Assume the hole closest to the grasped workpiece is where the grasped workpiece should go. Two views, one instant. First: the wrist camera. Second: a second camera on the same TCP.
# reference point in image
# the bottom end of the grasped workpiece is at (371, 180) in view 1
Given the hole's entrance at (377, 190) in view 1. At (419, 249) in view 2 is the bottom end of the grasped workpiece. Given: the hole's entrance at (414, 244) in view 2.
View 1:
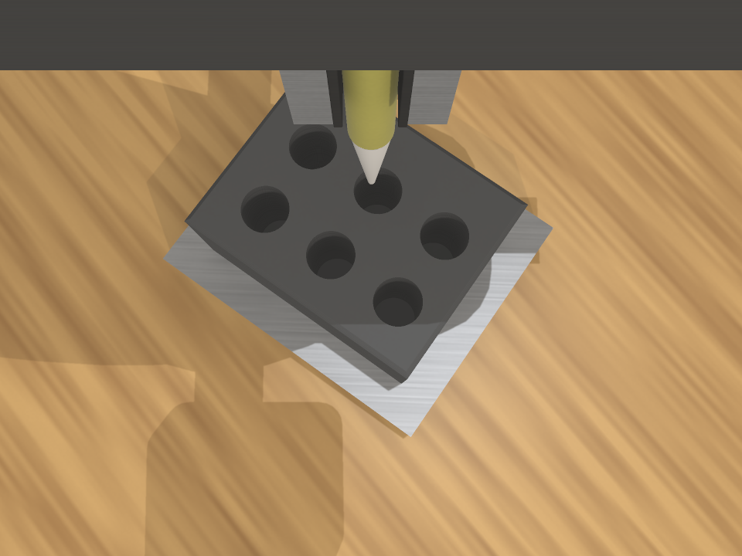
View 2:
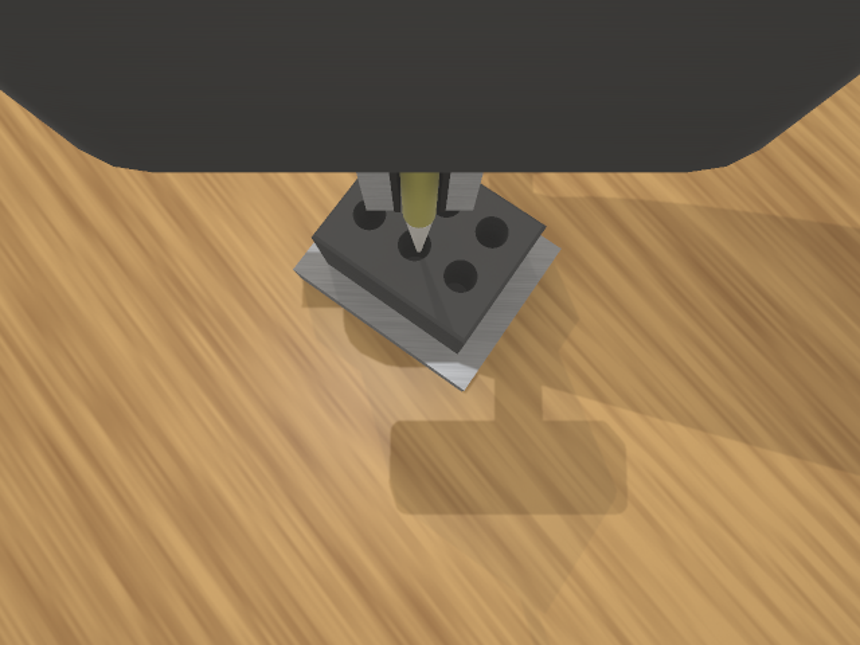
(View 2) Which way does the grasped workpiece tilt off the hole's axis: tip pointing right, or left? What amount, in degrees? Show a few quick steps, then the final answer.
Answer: Tip at (419, 249)
50 mm back along its center line: (419, 187)
If it were straight, that would be at (418, 187)
The difference has a component of 0.6 px right
At about 4.01 px/mm, that's 0.6 / 4.01 = 0.1 mm
Its upper end leans asin(0.1 / 50) = 0° that way
=> 0°

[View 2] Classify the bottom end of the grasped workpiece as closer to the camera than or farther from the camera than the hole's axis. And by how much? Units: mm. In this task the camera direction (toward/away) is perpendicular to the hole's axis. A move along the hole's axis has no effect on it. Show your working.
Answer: View 2: tip at (419, 249), hole at (414, 244)
View 1: tip at (371, 180), hole at (377, 190)
Let g be the gap along the axis, d the offset away from view 2's camera, and s the offset to the right in view 2
s ≈ 1.5 mm
In view 2 it looks -1.7 mm out along the axis: 0.32 g + 0.95 d - 0.01 s = -1.7
In view 1 it looks 2.3 mm out along the axis: 0.3 g - 0.95 d - 0.04 s = 2.3
Solving: g = 1.1 mm, d = -2.1 mm
=> 2.1 mm closer

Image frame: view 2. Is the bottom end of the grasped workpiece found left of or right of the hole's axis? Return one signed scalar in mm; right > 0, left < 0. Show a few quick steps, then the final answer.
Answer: Tip at (419, 249), hole at (414, 244)
Gap along the axis ≈ 1.1 mm
Pushed straight in, it lands at (419, 250)
Its miss has a component of 4.4 px right
Scale that way ≈ 2.85 px/mm
Offset = 4.4 / 2.85 = 1.5 mm
=> 1.5

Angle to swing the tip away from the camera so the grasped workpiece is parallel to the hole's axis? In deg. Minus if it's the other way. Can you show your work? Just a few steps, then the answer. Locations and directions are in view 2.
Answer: If it were straight, the grasped workpiece would be seen about 18° from end-on
It's seen about 18° from end-on
Its upper end leans 18 - 18 = 0°
=> 0
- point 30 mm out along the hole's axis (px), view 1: (379, 146)
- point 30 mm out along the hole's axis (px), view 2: (413, 211)
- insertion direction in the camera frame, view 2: [0.00, 0.18, 0.98]
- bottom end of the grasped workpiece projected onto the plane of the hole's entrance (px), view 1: (371, 182)
